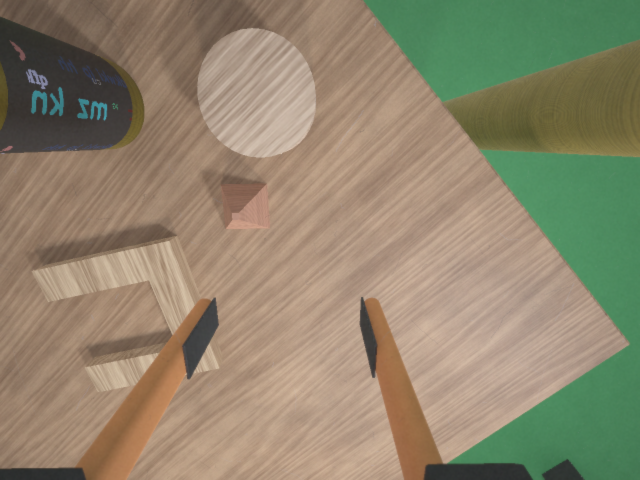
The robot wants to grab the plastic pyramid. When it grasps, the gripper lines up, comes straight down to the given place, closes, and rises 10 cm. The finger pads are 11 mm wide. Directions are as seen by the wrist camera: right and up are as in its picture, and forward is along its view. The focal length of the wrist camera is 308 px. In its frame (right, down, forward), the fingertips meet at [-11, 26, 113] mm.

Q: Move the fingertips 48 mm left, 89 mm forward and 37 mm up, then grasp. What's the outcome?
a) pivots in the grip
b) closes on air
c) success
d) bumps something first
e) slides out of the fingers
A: b

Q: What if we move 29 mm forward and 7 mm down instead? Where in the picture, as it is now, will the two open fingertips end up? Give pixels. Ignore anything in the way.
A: [238, 312] and [352, 311]

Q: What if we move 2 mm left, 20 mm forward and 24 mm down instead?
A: [228, 356] and [349, 355]

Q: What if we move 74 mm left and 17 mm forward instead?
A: [55, 302] and [180, 301]

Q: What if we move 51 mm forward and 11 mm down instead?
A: [249, 309] and [347, 308]

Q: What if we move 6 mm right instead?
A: [235, 311] and [377, 310]

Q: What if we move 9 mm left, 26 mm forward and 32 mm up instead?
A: [216, 227] and [332, 227]

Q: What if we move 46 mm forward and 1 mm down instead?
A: [247, 292] and [348, 291]
